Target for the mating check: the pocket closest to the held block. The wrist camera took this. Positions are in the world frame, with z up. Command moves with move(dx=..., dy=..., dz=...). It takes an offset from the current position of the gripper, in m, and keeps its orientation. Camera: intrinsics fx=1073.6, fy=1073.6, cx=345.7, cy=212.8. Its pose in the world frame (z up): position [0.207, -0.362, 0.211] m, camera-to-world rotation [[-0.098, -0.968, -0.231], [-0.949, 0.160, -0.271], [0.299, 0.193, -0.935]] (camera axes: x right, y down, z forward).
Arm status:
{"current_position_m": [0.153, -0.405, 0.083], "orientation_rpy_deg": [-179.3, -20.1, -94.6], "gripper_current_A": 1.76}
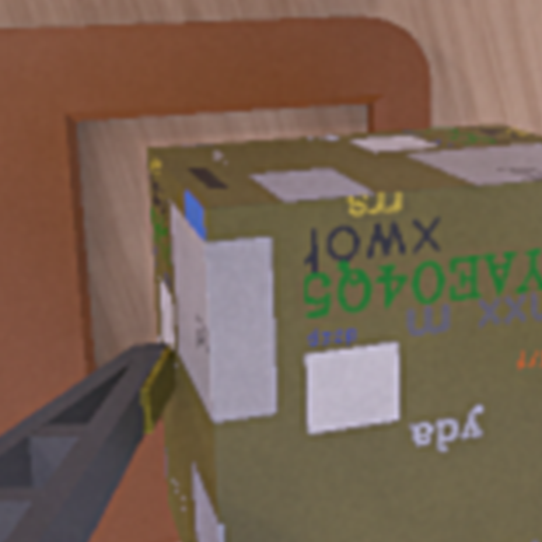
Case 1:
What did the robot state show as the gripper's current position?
[0.153, -0.405, 0.083]

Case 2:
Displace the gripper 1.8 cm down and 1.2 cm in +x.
move(dx=0.012, dy=0.000, dz=-0.018)
